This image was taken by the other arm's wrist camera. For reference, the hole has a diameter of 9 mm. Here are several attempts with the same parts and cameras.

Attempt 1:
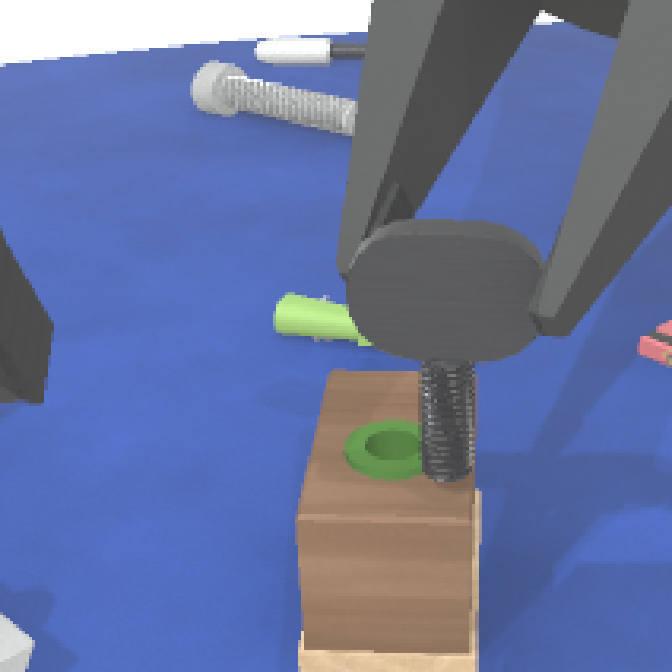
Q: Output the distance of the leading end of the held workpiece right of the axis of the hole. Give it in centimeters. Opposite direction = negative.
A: 0.82
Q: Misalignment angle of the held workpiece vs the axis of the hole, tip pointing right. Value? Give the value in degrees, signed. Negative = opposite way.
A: 0
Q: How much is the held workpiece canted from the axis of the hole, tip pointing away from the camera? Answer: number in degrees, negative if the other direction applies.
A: 0
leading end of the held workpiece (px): (447, 468)
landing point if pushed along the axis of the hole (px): (447, 481)
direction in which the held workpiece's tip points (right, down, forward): [-0.02, 0.84, 0.54]

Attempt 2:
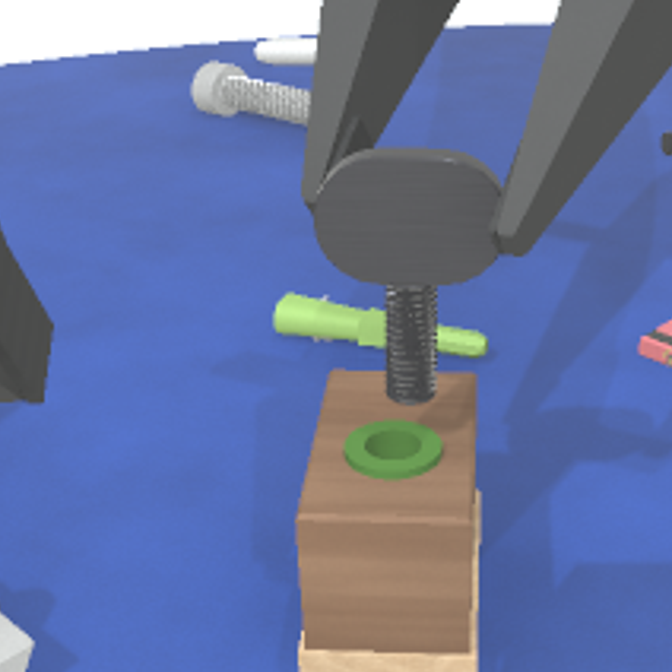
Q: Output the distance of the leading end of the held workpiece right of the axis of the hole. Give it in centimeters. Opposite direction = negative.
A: 0.29
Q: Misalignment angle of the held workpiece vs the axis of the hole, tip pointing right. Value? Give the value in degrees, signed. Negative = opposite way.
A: 0
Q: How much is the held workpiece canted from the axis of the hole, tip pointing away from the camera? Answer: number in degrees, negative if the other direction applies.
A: -2
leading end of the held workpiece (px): (411, 394)
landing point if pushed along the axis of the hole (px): (411, 439)
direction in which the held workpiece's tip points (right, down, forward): [-0.02, 0.86, 0.51]
